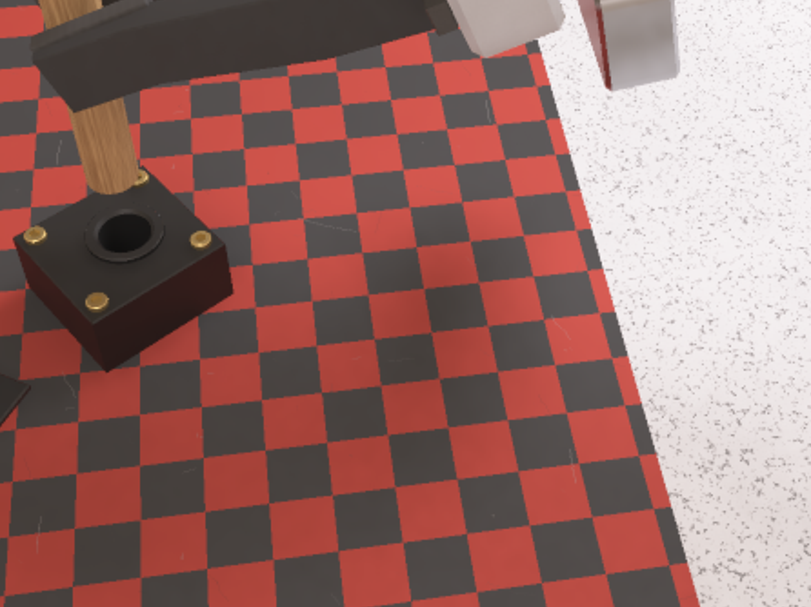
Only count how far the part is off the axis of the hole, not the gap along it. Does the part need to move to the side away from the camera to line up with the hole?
No

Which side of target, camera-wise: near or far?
Far.
